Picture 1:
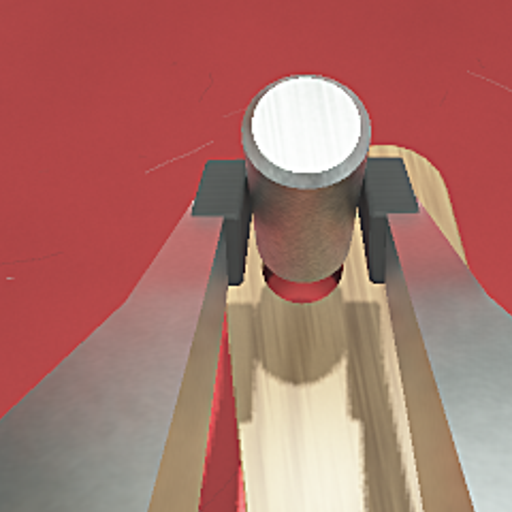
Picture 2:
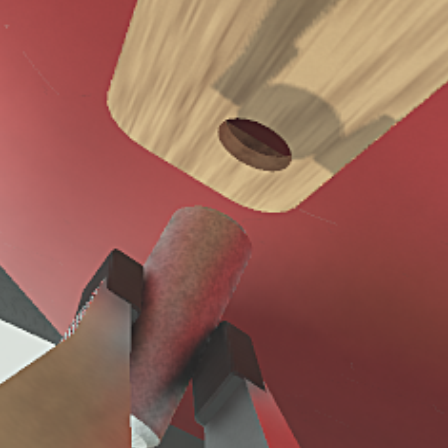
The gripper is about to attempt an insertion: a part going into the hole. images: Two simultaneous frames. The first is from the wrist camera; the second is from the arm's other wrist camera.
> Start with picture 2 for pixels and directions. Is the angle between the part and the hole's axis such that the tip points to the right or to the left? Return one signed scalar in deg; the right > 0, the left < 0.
0
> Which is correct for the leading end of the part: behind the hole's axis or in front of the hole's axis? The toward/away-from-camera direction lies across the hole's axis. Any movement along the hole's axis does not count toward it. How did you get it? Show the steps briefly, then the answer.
Picture 2: tip at (214, 230), hole at (254, 145)
Picture 1: tip at (303, 240), hole at (302, 265)
Let g be the gap along the axis, d the offset away from picture 2's camera, and s the offset to the right in picture 2
s ≈ 1.2 mm
In picture 2 it looks 17.1 mm out along the axis: 0.85 g + 0.53 d = 17.1
In picture 1 it looks 4.3 mm out along the axis: 0.41 g + 0.89 d - 0.21 s = 4.3
Solving: g = 23.8 mm, d = -5.8 mm
Final answer: In front
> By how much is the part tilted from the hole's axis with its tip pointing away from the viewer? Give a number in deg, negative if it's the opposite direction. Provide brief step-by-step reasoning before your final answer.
If it were straight, the part would be seen about 65° from end-on
It's seen about 59° from end-on
Its rear end leans 65 - 59 = 6° toward the viewer, so its tip points away from the viewer
Final answer: +6
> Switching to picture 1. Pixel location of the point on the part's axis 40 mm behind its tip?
(306, 128)
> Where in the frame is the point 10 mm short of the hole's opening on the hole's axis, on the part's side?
(301, 243)
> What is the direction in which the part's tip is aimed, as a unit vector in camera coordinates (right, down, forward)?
[0.00, 0.40, 0.91]
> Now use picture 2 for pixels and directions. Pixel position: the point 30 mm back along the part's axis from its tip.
(141, 367)
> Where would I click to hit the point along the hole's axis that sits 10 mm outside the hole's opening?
(233, 182)
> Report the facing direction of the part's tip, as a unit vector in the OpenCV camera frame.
[0.45, -0.76, 0.47]
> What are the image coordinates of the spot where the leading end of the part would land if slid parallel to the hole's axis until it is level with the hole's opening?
(267, 133)
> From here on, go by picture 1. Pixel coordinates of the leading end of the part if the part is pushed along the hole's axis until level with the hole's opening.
(304, 293)
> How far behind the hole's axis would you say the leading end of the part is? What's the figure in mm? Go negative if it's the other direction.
-6.3
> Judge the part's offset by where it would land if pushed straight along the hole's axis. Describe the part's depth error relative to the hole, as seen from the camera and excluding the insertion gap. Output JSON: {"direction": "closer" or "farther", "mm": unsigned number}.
{"direction": "closer", "mm": 6.3}
